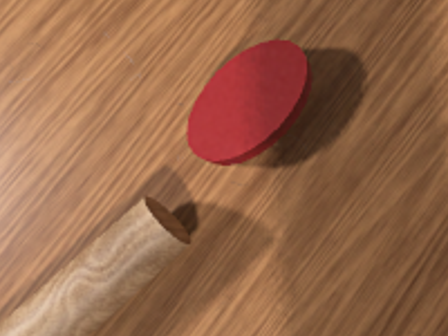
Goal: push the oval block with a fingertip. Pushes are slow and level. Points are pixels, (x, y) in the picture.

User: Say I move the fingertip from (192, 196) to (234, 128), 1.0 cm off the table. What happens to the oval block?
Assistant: It slides along with almost no turn.
